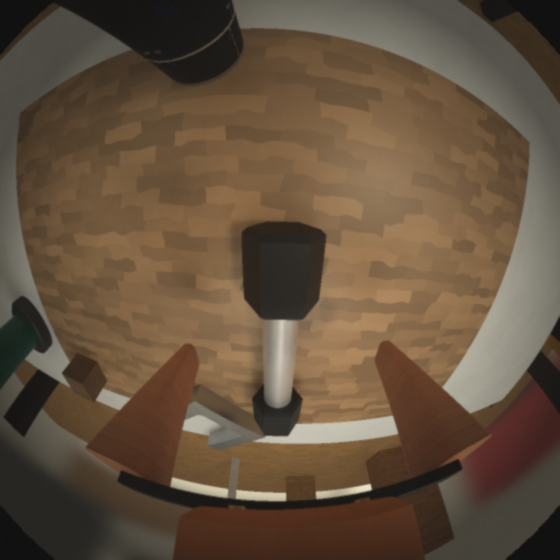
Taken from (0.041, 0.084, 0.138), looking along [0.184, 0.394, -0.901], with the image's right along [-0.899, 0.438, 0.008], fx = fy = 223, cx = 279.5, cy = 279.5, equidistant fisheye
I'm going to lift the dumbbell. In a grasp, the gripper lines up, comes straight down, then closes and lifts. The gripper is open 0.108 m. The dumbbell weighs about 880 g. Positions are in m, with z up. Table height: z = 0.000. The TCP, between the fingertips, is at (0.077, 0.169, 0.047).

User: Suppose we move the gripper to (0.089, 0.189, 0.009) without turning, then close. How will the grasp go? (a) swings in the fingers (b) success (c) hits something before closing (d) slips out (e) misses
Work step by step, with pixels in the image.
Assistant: Open fingertips: (214, 341) and (351, 339)
Their height above the table: 0.009 m
Way in: clear.
The fingers overlap it by 0.023 m from their tips.
Width at the pads: 0.024 m
Once gripped, the pads press on it head-on.
Weight: about 880 g
Center of mass: (279, 360), 0.008 m horizontally from the middle of where it's gripped
The pads can hold that.
Answer: b
